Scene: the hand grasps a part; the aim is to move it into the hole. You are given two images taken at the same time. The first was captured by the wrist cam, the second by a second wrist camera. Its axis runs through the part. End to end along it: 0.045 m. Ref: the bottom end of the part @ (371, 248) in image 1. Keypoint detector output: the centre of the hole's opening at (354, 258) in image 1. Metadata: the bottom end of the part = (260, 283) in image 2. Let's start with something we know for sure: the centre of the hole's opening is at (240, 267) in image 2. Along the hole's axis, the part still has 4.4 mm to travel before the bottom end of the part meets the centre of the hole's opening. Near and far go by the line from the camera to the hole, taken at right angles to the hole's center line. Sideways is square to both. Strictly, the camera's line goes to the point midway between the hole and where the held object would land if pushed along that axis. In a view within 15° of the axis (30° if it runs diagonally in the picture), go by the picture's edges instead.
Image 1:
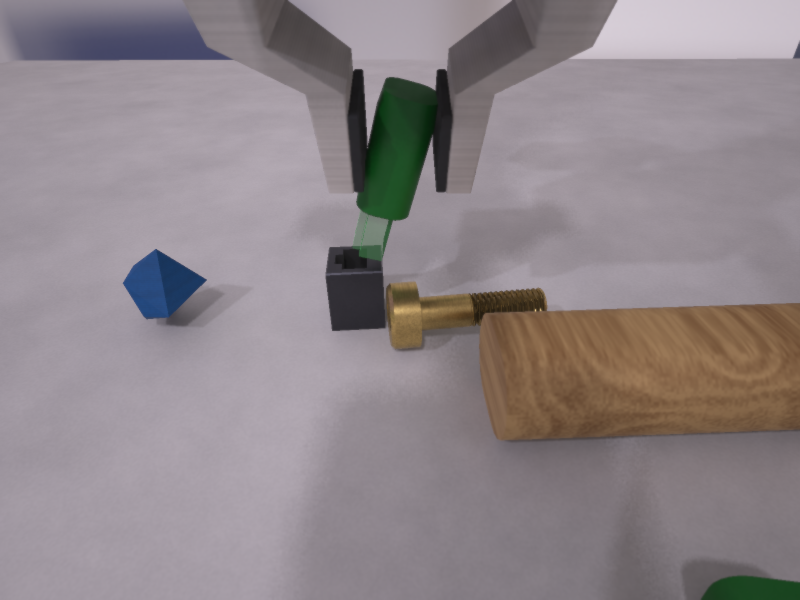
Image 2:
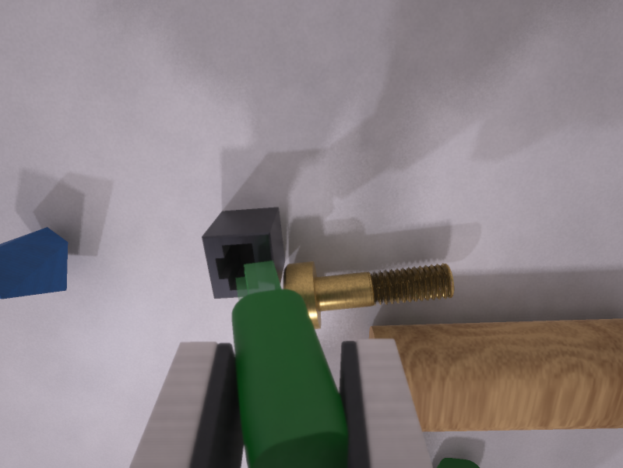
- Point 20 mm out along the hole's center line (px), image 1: (349, 194)
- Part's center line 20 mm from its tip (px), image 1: (387, 186)
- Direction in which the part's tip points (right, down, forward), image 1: [-0.24, 0.75, 0.62]
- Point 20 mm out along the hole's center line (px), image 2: (220, 313)
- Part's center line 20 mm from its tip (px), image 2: (273, 341)
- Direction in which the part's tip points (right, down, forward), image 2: [-0.24, -0.44, 0.86]
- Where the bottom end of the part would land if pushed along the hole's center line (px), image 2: (263, 274)
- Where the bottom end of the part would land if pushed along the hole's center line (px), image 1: (372, 261)
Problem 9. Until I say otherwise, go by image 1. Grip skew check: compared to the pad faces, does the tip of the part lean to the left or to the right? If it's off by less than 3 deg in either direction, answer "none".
Left
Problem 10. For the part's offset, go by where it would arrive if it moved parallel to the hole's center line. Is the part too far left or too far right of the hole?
right
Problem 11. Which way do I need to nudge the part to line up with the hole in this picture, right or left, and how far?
Left, 5 mm
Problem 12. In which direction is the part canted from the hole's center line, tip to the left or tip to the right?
Left
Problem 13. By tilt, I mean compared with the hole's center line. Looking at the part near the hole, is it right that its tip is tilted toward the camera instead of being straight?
No
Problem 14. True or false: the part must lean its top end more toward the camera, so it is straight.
False
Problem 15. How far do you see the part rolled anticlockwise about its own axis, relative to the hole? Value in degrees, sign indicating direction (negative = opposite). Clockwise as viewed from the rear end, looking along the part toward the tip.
-4
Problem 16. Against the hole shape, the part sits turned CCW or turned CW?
CW
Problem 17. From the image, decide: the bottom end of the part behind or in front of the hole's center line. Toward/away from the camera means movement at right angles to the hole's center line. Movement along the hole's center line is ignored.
In front
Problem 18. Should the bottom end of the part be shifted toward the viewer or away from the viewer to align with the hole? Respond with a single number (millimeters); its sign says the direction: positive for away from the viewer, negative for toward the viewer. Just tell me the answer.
2
